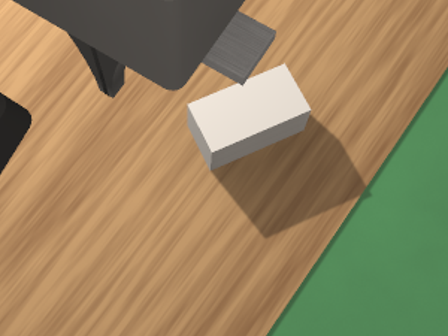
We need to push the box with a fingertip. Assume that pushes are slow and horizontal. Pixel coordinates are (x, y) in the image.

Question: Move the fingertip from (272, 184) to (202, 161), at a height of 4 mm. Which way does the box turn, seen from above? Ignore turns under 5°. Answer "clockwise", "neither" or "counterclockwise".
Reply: clockwise
